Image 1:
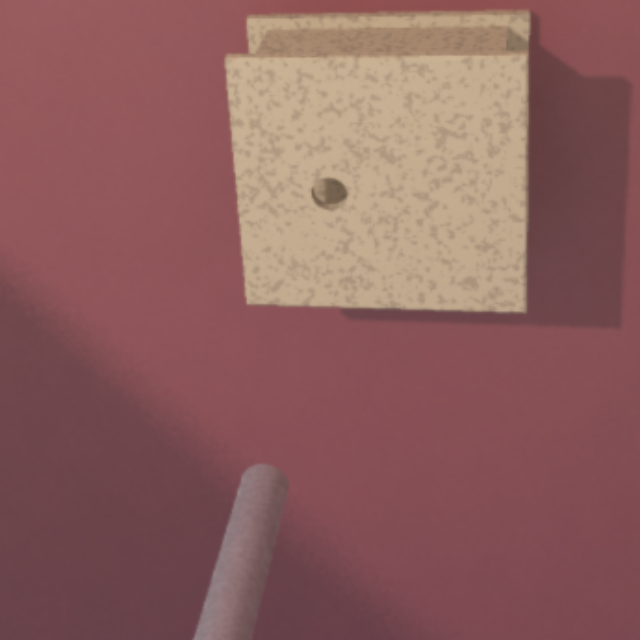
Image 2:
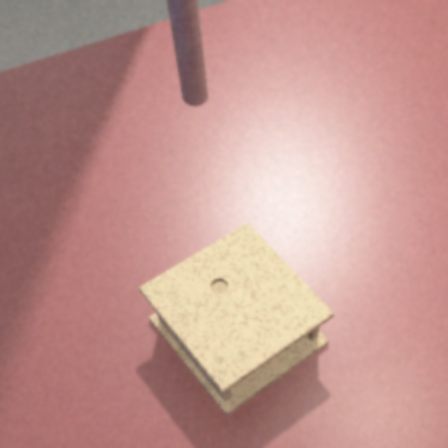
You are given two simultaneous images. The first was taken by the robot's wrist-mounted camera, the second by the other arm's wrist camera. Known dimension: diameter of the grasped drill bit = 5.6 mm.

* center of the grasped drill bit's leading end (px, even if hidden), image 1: (266, 480)
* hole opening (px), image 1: (329, 194)
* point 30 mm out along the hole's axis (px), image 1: (302, 284)
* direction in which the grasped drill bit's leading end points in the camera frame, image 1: [0.21, -0.43, 0.88]
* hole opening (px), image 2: (219, 285)
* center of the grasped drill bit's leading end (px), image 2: (195, 99)
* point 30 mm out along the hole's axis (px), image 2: (211, 227)
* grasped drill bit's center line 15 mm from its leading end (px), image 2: (186, 30)
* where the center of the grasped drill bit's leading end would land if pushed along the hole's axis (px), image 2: (221, 291)
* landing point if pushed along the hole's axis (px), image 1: (343, 198)

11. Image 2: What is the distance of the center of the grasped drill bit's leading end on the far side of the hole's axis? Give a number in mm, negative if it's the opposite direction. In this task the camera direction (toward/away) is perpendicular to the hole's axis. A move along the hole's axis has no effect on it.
-2.3

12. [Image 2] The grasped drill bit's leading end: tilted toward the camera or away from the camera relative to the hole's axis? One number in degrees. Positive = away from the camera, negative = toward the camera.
0.0

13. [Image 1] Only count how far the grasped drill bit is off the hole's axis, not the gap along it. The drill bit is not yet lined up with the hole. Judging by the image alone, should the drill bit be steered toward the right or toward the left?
Toward the left

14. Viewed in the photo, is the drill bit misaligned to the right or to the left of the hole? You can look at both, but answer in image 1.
Right
